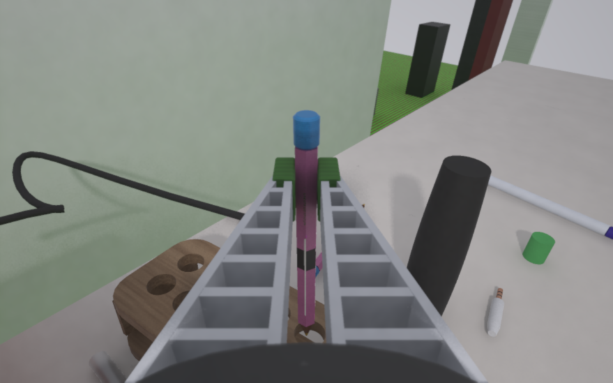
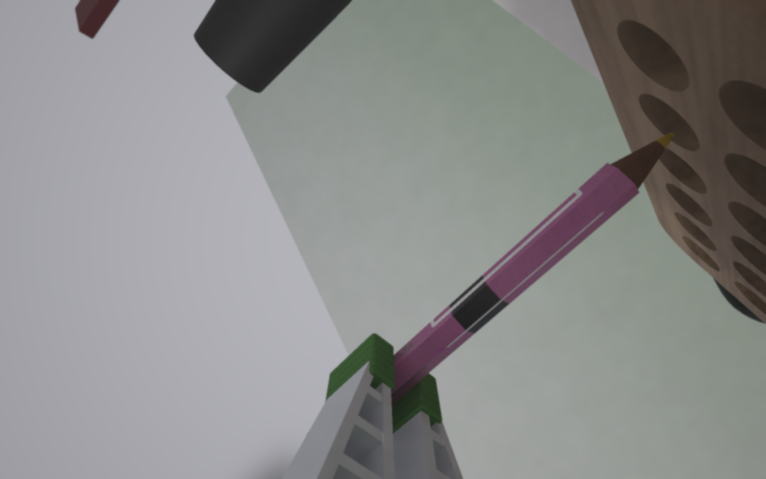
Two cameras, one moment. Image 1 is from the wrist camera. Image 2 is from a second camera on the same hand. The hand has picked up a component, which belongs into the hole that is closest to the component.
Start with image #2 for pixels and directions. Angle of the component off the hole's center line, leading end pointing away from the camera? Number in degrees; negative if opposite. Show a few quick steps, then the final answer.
Leading end at [672, 134]
50 mm back along its center line: [485, 298]
If it were straight, that would be at [478, 291]
The difference has a component of 1.1 px further from the camera
At about 0.86 px/mm, that's 1.1 / 0.86 = 1.3 mm
Its back end leans asin(1.3 / 50) = 1° that way, so its leading end points nearer to the camera
Final answer: -1
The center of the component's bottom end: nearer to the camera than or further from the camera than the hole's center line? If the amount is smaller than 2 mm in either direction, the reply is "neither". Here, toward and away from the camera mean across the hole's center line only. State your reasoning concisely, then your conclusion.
Image #2: leading end at [672, 134], hole at [668, 122]
Image #1: leading end at [306, 335], hole at [309, 333]
Let g be the gap along the axis, d the offset away from image #2's camera, and s the offset downward in image #2
s ≈ 2.3 mm
In image #2 it looks 0.8 mm out along the axis: 0.96 g + 0.28 d = 0.8
In image #1 it looks -1.5 mm across the axis (right is positive): -0.56 d - 0.83 s = -1.5
Solving: g = 1.0 mm, d = -0.7 mm
Final answer: neither
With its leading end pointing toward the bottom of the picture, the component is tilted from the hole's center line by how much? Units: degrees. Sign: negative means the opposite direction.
-3
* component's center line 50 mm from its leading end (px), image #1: [306, 258]
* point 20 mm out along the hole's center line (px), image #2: [584, 191]
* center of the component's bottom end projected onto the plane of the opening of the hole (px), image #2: [677, 130]
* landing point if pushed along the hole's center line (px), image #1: [306, 336]
